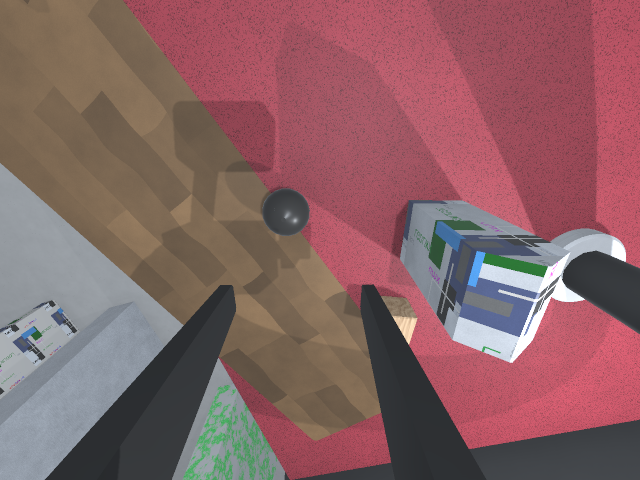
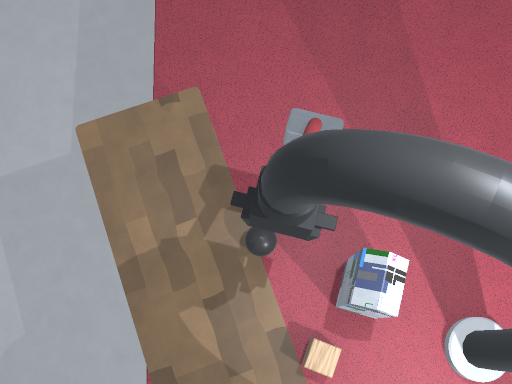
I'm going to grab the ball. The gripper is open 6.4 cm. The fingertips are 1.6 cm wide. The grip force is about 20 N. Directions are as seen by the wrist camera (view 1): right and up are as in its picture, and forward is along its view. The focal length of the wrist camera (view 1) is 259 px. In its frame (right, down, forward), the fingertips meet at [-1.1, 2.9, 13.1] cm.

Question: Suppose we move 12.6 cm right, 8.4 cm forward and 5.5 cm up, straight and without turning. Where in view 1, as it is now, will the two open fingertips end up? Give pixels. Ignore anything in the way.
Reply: [419, 207] and [496, 207]

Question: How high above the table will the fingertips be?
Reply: 7.1 cm

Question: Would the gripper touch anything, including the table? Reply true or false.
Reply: true
